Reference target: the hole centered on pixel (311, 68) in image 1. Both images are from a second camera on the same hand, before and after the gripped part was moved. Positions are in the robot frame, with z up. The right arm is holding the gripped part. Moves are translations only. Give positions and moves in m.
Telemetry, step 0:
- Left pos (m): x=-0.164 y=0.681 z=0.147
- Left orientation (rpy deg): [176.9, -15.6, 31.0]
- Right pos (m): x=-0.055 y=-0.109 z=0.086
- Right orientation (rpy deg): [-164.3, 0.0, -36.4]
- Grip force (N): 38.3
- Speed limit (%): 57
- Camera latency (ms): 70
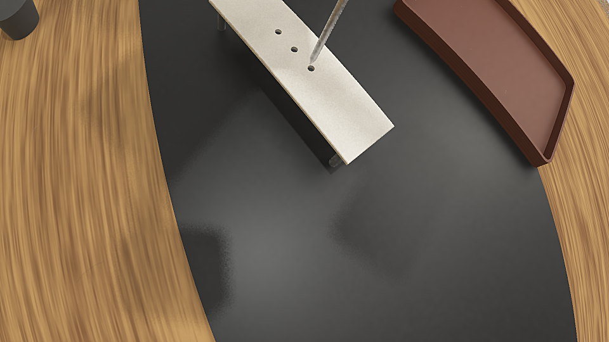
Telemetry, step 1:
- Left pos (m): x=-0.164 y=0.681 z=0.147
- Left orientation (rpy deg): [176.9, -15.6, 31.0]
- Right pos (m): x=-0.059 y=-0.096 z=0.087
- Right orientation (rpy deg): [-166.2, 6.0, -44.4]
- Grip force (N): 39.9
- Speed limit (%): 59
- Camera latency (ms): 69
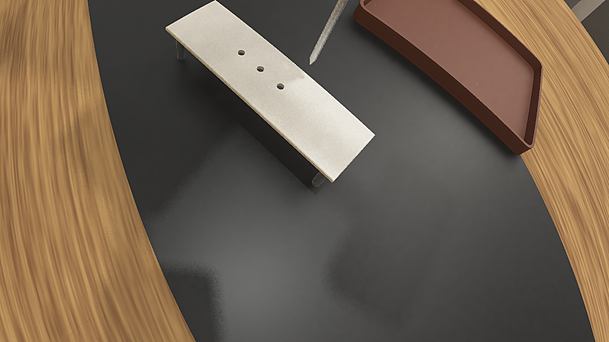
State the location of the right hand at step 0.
x=-0.055 y=-0.109 z=0.086

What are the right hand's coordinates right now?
x=-0.059 y=-0.096 z=0.087
